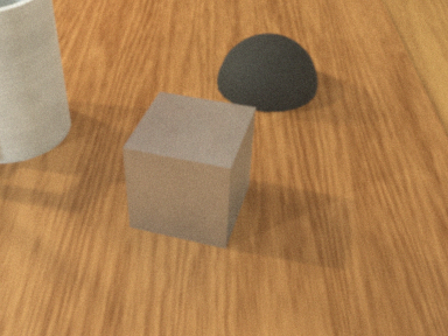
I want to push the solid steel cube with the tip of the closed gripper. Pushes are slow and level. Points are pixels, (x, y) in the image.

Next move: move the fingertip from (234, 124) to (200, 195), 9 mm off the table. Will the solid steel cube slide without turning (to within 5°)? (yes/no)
no
